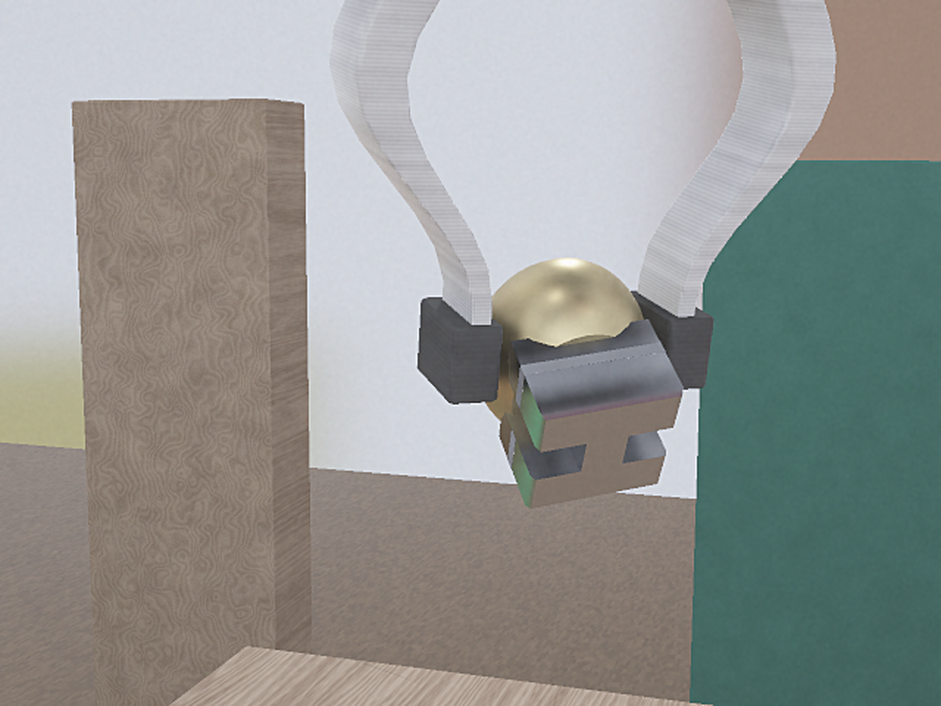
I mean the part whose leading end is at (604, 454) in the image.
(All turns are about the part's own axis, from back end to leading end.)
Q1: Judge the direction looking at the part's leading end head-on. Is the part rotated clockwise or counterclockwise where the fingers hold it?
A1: Counterclockwise

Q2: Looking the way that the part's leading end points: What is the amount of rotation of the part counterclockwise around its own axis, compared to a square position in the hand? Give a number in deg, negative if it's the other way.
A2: -9

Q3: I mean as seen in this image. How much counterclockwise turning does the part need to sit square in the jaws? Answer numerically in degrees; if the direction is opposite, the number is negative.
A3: -9

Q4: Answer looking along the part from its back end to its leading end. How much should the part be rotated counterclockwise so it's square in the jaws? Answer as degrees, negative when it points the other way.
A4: 9
